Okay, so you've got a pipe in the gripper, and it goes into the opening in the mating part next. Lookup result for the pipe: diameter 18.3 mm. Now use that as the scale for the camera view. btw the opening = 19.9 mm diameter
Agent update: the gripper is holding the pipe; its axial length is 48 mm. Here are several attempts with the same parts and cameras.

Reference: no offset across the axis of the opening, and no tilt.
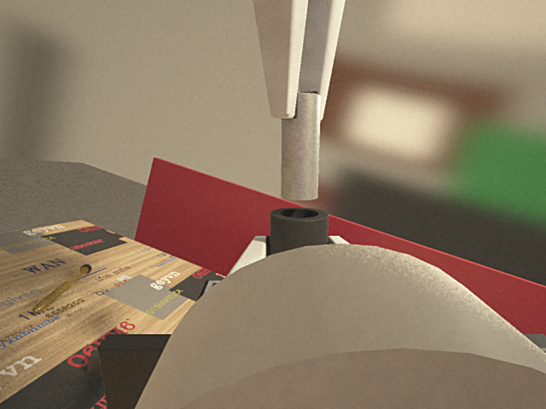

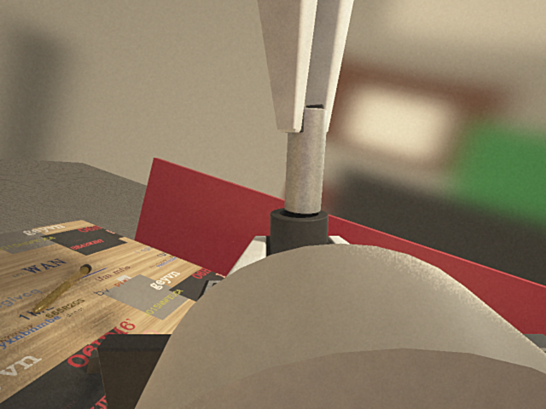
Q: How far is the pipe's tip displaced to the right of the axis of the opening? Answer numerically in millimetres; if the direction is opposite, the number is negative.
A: +1.7
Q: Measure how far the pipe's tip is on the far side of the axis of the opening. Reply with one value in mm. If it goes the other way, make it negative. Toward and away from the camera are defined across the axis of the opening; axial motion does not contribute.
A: +0.9

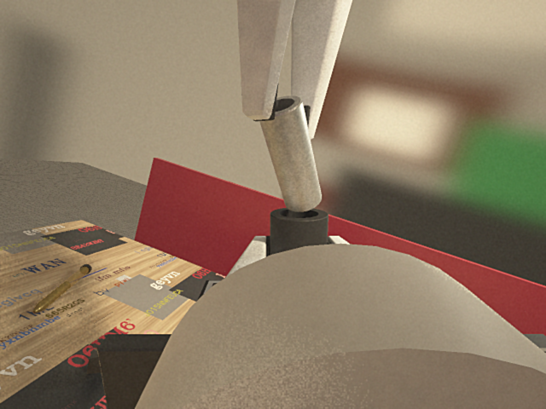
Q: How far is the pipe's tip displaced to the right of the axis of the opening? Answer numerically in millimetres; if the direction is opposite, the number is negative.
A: +1.9
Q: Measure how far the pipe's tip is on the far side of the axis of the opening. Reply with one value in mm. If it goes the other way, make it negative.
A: -3.9

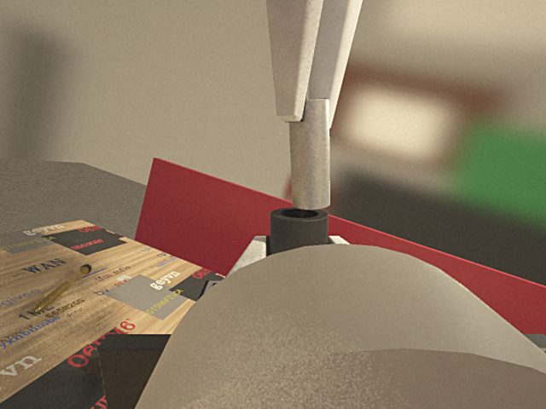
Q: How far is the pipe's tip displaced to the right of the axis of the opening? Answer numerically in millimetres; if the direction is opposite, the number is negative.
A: +6.0
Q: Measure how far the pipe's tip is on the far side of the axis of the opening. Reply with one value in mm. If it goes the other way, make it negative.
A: -3.0

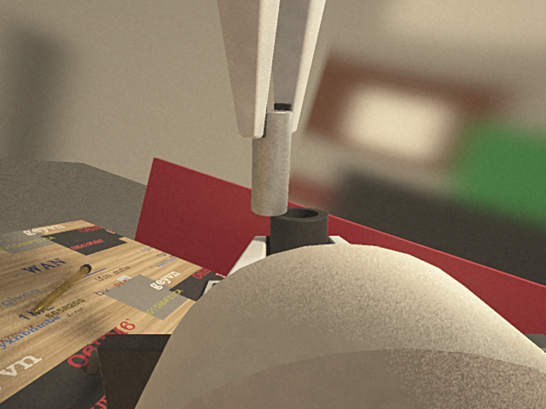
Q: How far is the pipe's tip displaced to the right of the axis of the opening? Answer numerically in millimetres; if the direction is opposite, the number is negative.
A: -15.2
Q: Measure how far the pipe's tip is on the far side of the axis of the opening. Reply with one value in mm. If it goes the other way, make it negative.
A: +0.9

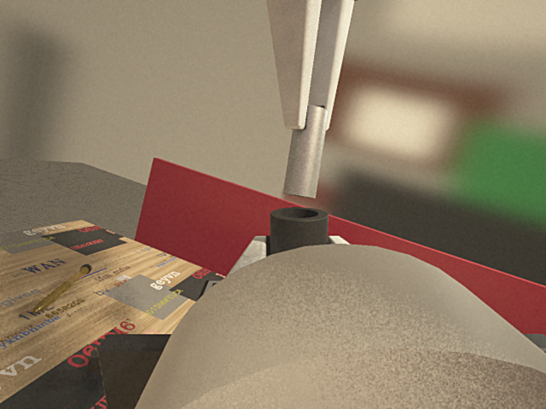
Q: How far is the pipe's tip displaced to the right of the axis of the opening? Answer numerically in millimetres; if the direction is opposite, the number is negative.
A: -0.2
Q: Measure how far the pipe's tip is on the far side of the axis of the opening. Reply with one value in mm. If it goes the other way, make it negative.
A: +16.6

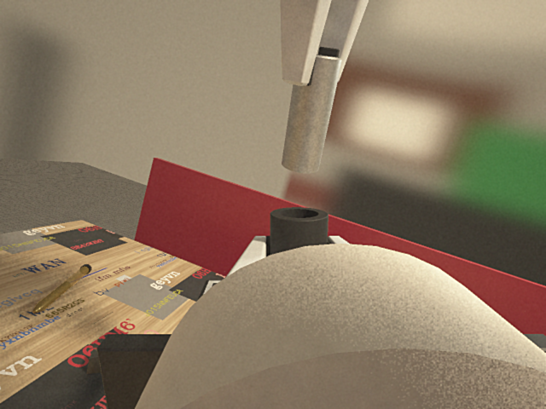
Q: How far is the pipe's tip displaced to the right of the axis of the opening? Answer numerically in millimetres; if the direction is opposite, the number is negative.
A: +0.1
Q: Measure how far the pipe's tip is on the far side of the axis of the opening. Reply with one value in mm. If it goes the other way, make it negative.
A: -1.9

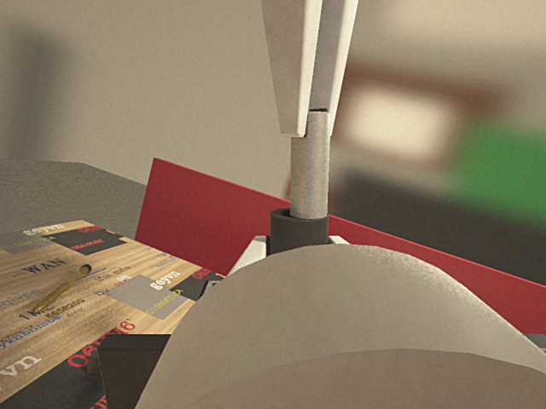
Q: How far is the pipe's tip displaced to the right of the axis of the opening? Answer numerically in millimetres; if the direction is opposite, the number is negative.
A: +4.7
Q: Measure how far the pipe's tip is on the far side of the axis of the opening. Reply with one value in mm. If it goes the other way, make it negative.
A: -2.5
